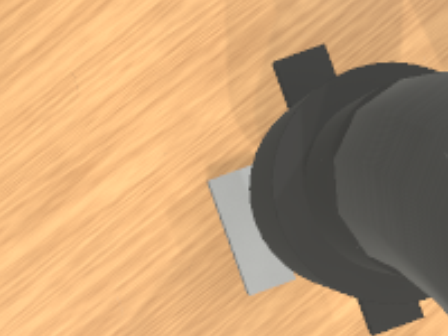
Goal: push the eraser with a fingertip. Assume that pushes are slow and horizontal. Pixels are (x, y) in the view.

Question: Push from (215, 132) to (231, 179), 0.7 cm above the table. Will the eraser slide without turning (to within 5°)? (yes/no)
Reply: yes
